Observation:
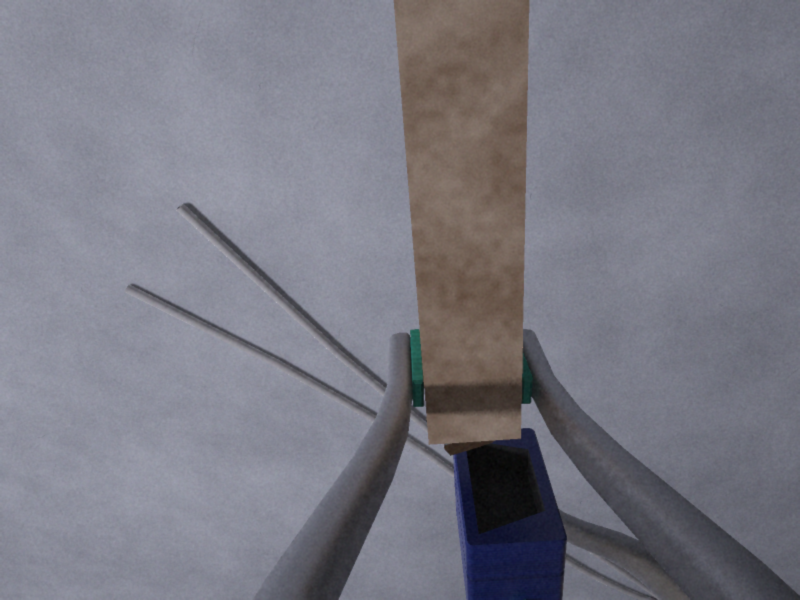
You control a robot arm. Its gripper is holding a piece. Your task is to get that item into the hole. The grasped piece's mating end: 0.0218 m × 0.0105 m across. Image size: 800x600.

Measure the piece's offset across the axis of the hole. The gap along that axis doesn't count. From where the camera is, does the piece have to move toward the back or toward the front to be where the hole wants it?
front

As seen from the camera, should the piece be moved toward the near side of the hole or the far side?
near

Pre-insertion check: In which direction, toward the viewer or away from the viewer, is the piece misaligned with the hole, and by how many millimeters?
Away from the viewer, 3.9 mm

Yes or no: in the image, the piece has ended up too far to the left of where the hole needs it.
Yes
